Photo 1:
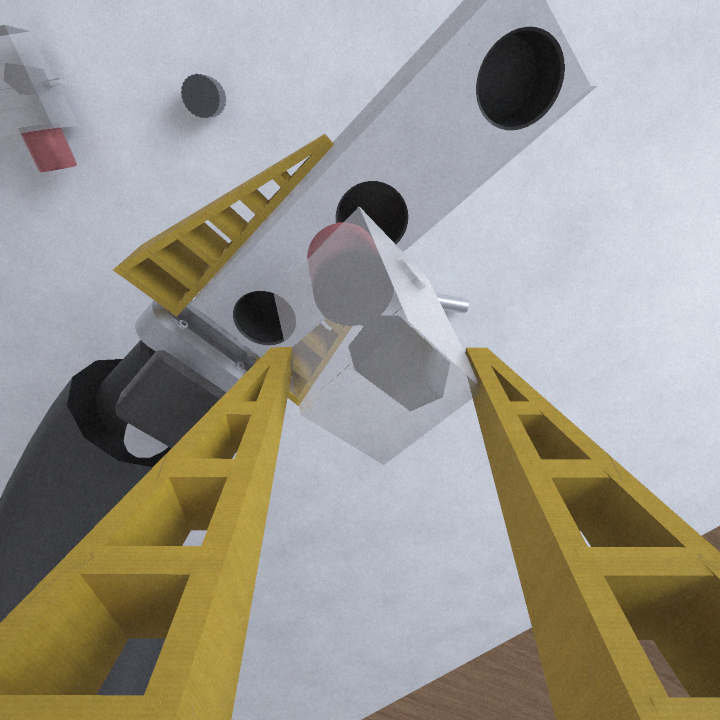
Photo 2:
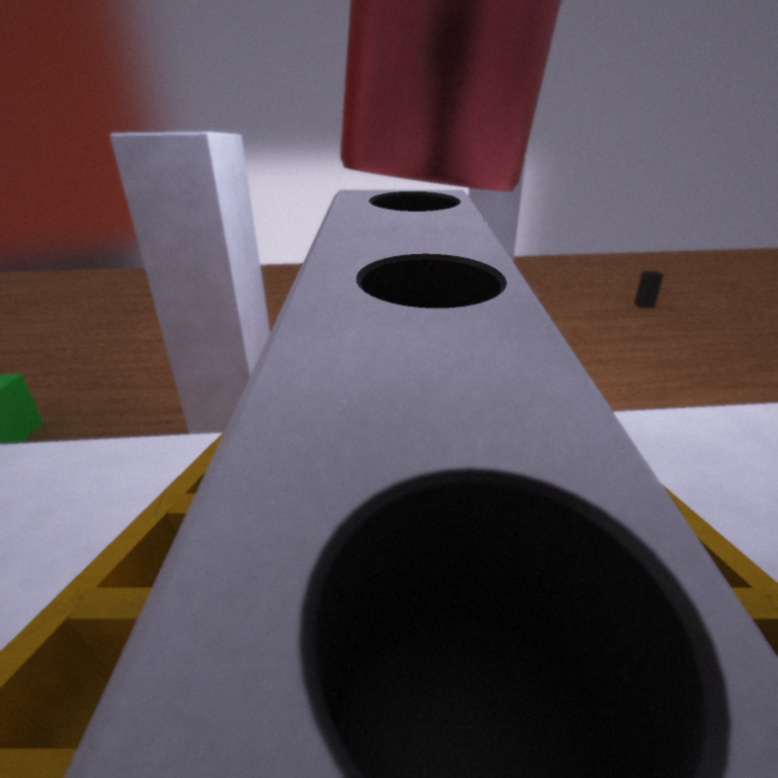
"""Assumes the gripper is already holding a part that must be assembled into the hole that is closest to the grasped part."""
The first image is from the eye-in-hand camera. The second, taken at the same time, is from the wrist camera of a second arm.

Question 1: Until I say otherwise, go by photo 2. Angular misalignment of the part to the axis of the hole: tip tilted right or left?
left
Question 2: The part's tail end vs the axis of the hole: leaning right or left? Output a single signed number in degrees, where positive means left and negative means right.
-7
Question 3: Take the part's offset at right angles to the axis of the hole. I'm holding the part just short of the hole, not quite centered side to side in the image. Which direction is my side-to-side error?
Leftward.
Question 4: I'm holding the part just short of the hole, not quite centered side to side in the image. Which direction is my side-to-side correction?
Rightward.
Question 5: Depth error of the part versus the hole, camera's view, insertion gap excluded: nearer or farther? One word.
nearer
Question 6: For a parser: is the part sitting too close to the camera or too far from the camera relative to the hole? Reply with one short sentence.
It is too close to the camera.
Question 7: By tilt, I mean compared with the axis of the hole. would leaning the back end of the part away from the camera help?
no
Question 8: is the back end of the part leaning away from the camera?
yes
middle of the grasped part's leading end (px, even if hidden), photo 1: (341, 256)
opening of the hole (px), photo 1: (371, 219)
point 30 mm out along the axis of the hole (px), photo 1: (373, 249)
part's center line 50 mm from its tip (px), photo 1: (369, 333)
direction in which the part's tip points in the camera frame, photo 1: [-0.17, -0.58, 0.80]
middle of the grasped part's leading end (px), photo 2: (427, 178)
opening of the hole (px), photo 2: (430, 277)
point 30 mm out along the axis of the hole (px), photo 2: (441, 74)
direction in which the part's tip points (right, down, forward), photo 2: [-0.13, 0.88, 0.45]
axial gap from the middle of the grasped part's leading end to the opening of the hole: 18 mm
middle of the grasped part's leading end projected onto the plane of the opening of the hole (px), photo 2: (422, 305)
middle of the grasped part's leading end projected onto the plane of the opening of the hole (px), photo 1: (343, 237)
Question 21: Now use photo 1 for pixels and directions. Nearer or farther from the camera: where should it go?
nearer
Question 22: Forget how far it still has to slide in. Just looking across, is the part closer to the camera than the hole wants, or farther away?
farther away
